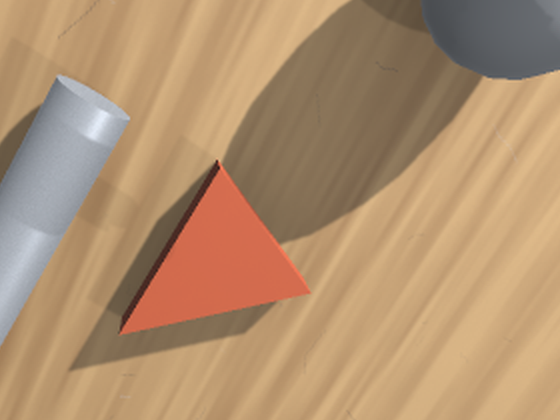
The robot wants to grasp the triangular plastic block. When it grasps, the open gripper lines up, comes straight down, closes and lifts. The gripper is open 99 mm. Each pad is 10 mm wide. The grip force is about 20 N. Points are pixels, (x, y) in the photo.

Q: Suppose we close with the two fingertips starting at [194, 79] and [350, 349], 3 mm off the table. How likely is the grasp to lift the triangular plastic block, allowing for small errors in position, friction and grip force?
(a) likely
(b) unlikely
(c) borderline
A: c
